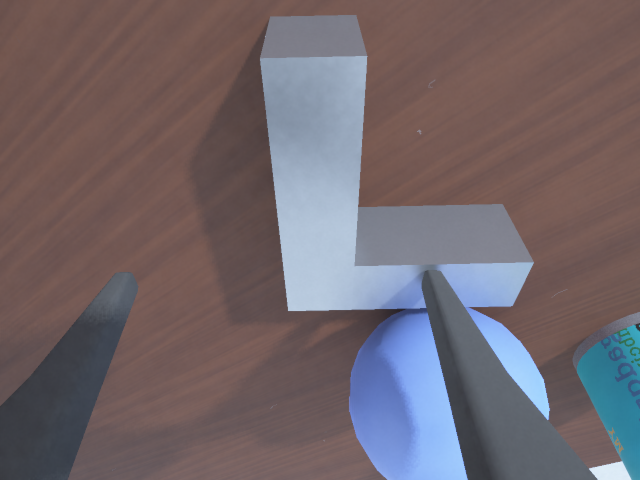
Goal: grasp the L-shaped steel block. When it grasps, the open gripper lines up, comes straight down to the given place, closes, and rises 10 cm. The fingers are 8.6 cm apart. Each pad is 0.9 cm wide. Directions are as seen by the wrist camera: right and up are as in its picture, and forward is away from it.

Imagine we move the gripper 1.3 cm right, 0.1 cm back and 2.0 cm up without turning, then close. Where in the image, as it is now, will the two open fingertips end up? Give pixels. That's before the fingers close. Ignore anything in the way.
[177, 214] and [466, 213]

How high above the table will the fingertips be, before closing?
1.5 cm

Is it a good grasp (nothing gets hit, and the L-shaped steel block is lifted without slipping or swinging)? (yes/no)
yes
